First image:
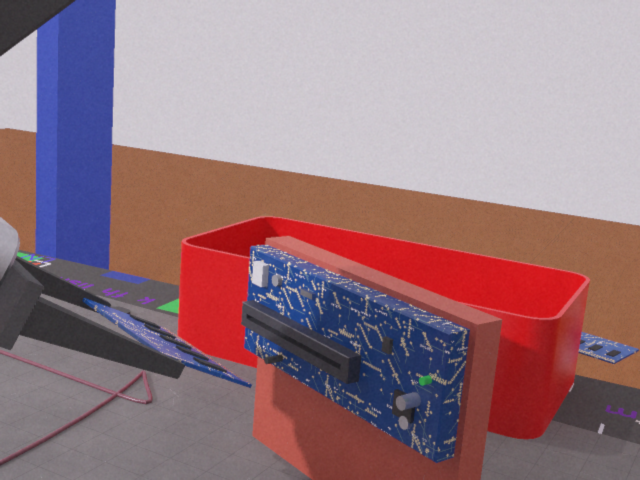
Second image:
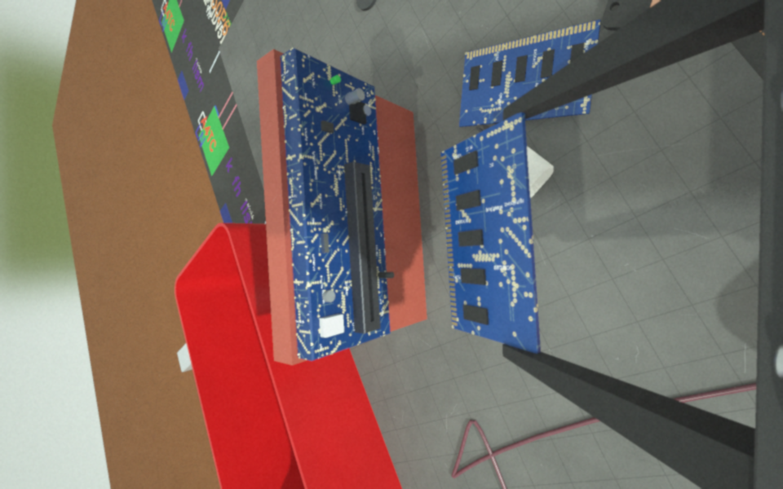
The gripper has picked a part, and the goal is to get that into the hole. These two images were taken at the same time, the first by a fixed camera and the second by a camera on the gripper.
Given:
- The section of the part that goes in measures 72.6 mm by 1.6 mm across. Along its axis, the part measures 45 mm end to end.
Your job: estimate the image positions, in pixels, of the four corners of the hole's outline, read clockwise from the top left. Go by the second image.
(361, 173), (365, 174), (374, 319), (370, 320)
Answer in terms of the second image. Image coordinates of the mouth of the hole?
(367, 246)
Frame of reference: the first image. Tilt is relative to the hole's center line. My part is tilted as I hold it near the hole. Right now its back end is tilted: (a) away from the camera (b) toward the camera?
b
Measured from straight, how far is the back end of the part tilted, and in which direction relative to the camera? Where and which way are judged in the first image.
11°, toward the camera
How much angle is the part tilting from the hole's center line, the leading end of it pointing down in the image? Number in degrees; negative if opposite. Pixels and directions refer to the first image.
24
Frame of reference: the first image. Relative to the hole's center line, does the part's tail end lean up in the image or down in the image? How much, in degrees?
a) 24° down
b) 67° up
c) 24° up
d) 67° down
c
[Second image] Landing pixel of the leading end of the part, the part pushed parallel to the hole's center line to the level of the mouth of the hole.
(367, 246)
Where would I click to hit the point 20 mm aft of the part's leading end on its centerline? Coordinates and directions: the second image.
(478, 236)
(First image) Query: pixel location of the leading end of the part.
(205, 356)
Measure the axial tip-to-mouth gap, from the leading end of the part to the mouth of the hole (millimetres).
45.1
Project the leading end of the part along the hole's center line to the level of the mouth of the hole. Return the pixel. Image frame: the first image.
(290, 340)
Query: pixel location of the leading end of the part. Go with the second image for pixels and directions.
(447, 239)
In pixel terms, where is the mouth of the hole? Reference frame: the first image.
(290, 340)
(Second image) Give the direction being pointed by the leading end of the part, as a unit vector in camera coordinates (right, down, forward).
[-0.42, 0.04, 0.91]
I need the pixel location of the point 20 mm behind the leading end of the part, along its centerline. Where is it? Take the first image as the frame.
(168, 343)
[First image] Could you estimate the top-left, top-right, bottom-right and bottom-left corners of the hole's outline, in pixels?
(247, 314), (339, 364), (339, 369), (247, 319)
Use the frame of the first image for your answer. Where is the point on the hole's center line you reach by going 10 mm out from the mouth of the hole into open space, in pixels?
(272, 343)
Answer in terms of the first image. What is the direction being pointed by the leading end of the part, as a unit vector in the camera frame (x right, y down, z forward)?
[0.67, 0.36, 0.65]
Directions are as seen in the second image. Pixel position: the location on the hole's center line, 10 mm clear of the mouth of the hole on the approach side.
(383, 245)
